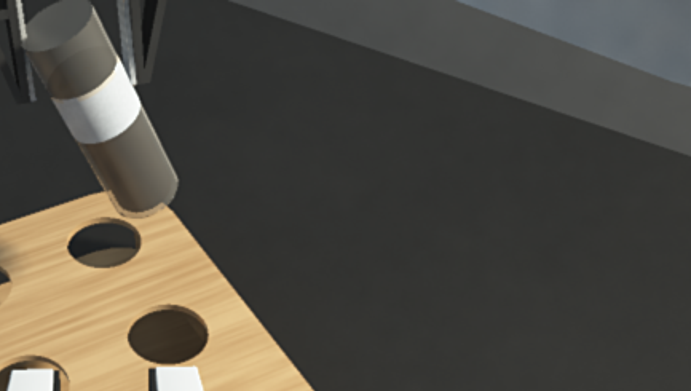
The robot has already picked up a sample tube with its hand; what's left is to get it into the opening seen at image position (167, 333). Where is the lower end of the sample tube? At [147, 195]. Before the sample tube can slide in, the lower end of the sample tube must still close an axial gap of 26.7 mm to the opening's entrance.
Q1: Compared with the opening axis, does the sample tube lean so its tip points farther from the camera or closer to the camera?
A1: Farther
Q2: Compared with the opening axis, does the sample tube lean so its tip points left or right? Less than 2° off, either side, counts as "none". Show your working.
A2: Tip at [147, 195]
30 mm back along its center line: [87, 84]
If it were straight, that would be at [145, 71]
The difference has a component of 57.8 px left
At about 5.29 px/mm, that's 57.8 / 5.29 = 10.9 mm
Its tail end leans asin(10.9 / 30) = 21° that way, so its tip points right
Answer: Right
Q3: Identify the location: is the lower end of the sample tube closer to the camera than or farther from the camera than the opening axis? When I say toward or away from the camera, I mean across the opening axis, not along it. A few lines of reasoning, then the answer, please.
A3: Tip at [147, 195], opening at [167, 333]
Gap along the axis ≈ 26.7 mm
Pushed straight in, it lands at [148, 285]
Its miss has a component of 48.3 px farther from the camera
Scale that way ≈ 3.18 px/mm
Offset = 48.3 / 3.18 = 15.2 mm
Answer: Farther
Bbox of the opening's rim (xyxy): [127, 304, 208, 364]
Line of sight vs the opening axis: 42°
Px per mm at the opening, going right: 4.5
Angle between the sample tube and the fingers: 25°
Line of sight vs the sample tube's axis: 52°
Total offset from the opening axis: 15.8 mm
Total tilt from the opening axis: 21°
